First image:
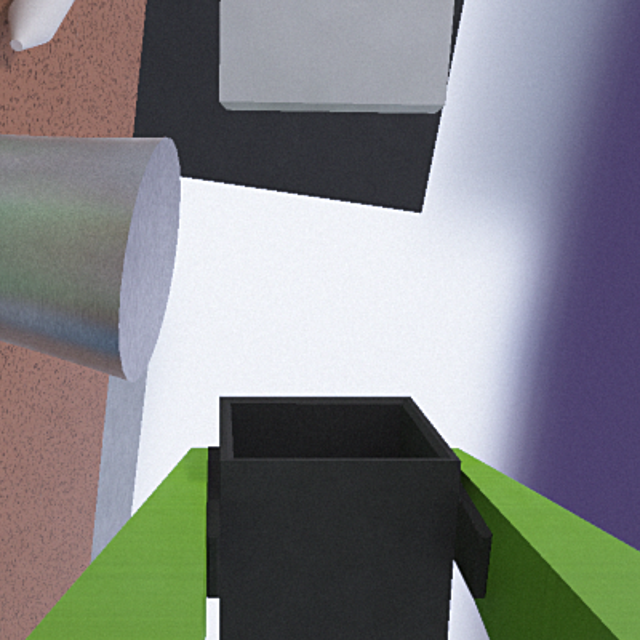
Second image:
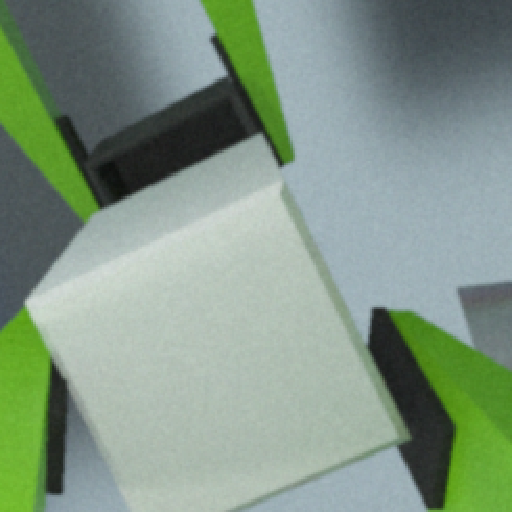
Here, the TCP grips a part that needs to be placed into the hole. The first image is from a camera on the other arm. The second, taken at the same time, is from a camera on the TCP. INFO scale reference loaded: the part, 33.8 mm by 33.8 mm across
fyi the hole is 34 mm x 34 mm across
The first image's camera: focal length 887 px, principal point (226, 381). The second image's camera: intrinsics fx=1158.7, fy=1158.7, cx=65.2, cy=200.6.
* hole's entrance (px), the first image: (326, 424)
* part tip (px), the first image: (321, 111)
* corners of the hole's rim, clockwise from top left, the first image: (230, 398), (401, 398), (444, 456), (233, 456)
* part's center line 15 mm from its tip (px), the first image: (325, 15)
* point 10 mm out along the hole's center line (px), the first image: (328, 370)
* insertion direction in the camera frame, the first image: [0.00, 0.97, 0.25]
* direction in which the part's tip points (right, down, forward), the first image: [-0.02, 0.96, 0.29]
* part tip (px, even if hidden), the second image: (217, 256)
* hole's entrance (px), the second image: (196, 199)
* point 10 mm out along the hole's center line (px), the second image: (196, 207)
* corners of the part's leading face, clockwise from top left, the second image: (102, 216), (258, 141), (334, 296), (178, 367)
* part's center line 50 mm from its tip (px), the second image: (216, 319)
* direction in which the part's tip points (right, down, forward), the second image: [0.13, -0.13, 0.98]
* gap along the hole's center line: 54.2 mm
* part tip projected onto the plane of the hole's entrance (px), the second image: (211, 207)
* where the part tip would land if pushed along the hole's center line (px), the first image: (312, 419)

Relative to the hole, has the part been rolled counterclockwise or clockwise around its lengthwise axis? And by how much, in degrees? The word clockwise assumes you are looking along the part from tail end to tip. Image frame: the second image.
clockwise, 1°

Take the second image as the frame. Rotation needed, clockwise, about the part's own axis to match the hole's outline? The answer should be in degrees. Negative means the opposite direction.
-1

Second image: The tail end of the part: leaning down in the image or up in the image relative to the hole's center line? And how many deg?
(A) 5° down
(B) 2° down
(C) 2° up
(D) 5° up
C

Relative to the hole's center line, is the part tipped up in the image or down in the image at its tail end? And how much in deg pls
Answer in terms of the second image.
up, 2°

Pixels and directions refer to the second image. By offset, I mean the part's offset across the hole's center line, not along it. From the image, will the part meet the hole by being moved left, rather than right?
Yes

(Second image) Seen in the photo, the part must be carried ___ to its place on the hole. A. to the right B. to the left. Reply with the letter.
B

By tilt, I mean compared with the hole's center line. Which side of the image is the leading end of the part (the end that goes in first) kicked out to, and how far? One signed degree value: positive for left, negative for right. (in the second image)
-2°

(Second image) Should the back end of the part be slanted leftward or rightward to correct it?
It should be slanted rightward.

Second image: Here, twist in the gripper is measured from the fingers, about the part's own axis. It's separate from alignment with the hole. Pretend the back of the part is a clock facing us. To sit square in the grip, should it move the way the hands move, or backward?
It should move the way the hands move, 29°.

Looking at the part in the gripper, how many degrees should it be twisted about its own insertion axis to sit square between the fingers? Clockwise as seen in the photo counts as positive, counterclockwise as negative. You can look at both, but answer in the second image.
29°

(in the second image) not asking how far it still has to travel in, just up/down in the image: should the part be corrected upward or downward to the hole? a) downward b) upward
b

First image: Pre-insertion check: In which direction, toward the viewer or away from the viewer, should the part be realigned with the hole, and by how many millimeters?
Toward the viewer, 2.7 mm
